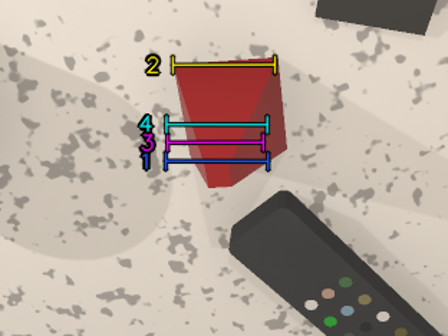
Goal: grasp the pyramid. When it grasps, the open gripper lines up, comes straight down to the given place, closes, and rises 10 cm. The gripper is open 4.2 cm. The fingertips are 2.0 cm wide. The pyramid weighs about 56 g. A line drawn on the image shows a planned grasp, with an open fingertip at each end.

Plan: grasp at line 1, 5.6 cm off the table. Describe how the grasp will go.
It's held firmly, and lifts cleanly.
